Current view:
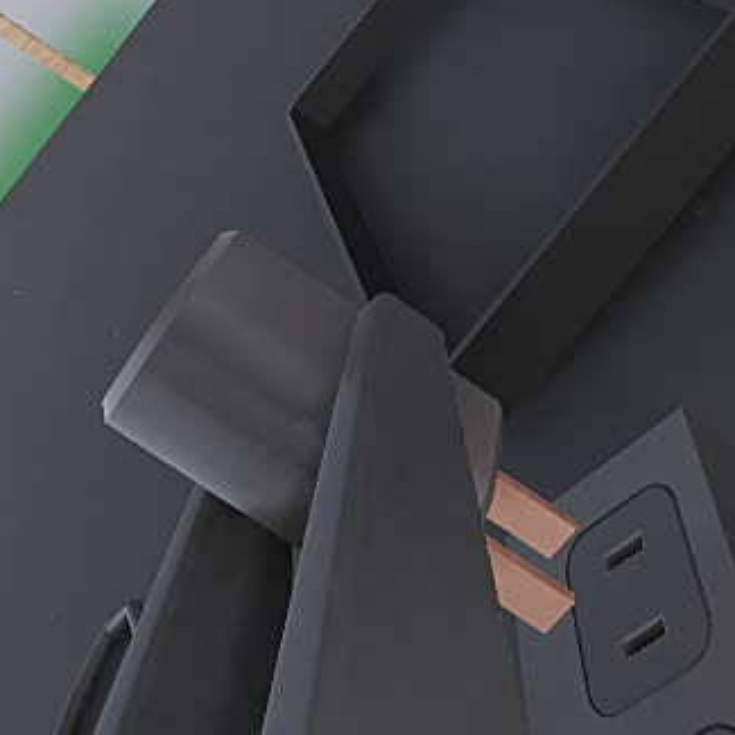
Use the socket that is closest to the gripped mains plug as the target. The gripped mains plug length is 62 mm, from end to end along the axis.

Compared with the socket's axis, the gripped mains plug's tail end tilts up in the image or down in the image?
up

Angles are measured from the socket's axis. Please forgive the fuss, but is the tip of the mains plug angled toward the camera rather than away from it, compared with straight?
Yes

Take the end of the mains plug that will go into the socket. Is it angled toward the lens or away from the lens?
Toward the lens

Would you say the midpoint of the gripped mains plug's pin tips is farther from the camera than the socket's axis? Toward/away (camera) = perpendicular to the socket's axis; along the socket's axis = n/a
no
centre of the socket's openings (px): (632, 593)
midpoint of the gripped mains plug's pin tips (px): (563, 576)
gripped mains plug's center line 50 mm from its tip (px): (241, 363)
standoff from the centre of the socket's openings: 14.2 mm
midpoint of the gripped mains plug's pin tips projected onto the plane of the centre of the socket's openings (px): (637, 619)
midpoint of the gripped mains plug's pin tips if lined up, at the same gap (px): (560, 550)
